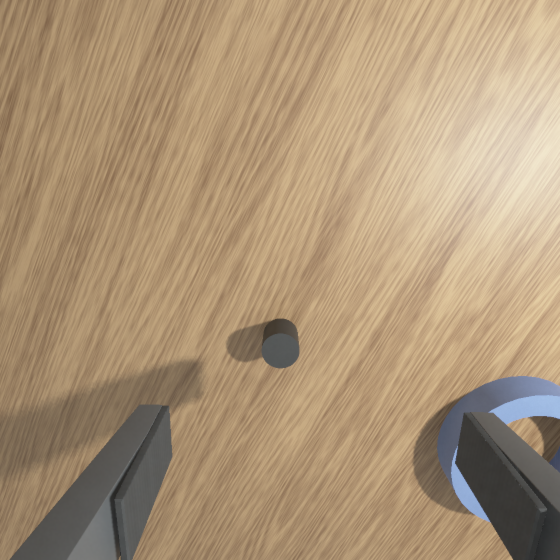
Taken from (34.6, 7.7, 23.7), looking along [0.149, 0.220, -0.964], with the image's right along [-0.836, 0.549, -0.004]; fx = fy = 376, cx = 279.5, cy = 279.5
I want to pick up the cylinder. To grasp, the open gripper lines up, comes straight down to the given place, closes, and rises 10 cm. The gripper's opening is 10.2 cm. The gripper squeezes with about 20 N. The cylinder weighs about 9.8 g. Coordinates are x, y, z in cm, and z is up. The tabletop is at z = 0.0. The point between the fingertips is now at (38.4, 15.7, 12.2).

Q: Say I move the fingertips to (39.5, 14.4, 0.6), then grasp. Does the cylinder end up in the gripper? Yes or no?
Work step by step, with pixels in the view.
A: Open fingertips: (196, 307) and (353, 310)
Their height above the table: 0.6 cm
Way in: clear.
The fingers overlap it by 1.9 cm from their tips.
They only catch its edge, so the first finger pushes it aside.
Answer: No

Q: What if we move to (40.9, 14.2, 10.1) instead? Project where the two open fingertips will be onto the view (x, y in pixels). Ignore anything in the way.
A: (115, 399) and (364, 405)

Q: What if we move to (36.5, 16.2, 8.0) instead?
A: (238, 358) and (459, 363)

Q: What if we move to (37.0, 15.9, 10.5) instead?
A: (216, 388) and (474, 394)
